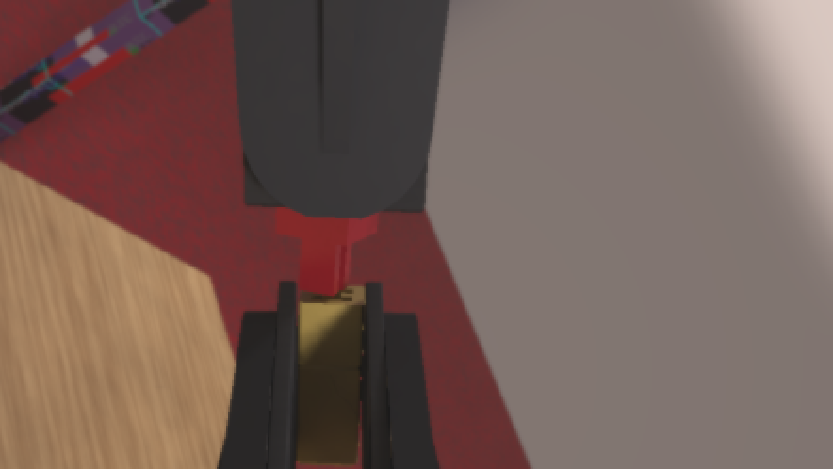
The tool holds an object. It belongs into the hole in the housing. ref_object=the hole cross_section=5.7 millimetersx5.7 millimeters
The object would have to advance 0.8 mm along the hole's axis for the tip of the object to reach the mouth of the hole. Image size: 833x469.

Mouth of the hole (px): [332, 294]
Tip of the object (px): [323, 288]
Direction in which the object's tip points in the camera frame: [-0.09, 0.93, 0.35]
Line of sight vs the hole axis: 73°
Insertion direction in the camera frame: [-0.05, 0.93, 0.36]
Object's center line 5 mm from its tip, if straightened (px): [324, 254]
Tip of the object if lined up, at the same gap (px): [332, 289]
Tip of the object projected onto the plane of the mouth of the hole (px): [323, 294]

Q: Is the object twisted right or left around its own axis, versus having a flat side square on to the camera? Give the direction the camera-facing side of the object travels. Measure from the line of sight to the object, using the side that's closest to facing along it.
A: Left

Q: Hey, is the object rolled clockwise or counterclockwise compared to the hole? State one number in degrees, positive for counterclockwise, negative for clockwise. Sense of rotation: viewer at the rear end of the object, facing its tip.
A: -22

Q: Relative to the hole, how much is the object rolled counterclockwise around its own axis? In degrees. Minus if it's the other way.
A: -22

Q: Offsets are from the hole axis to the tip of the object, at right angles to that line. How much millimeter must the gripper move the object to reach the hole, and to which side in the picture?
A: 1.3 mm to the right

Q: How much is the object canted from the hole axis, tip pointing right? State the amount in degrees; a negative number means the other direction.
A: -2

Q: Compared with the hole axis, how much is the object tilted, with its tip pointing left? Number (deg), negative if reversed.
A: 2

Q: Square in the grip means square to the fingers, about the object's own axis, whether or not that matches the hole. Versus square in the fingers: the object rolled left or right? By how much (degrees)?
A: 23° left
